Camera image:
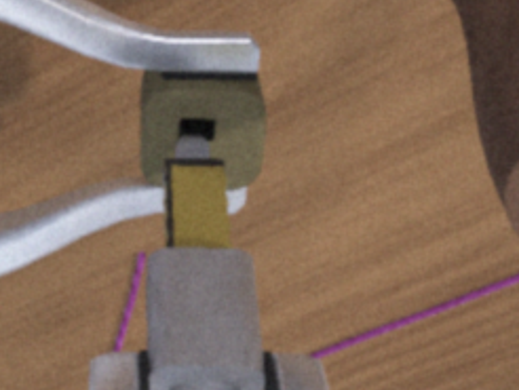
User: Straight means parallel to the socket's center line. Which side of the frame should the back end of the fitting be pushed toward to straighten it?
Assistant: Right

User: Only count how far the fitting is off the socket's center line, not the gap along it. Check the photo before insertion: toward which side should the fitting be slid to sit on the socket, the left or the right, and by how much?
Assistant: The right, 1.2 mm

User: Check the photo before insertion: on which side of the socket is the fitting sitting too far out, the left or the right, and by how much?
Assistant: The left, 1.2 mm

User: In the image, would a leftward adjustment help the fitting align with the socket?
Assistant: No

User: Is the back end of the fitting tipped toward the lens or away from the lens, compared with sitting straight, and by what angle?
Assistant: Away from the lens, 15°

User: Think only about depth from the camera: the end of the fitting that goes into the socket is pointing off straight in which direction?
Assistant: Toward the camera

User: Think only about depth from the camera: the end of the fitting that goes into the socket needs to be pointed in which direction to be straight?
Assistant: Away from the camera
